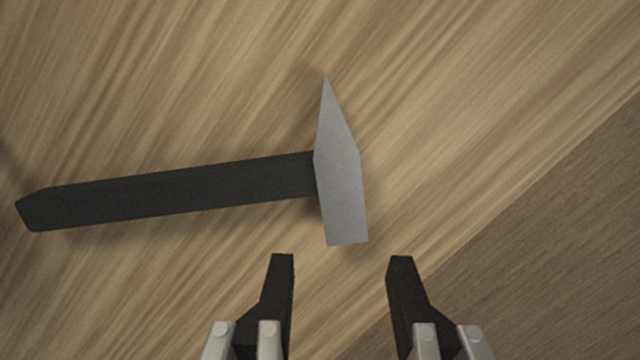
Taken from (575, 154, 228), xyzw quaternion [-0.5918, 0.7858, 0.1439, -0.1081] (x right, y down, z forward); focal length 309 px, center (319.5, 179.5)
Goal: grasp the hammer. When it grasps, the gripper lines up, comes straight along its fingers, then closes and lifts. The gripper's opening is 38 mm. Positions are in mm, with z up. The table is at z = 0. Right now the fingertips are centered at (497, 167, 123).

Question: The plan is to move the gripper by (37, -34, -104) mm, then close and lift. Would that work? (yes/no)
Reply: no

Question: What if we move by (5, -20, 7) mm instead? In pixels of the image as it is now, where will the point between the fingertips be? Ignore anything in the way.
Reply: (389, 256)

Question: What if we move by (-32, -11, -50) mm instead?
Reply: (367, 253)

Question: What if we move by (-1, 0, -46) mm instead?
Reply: (336, 216)

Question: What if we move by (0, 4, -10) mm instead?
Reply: (329, 255)
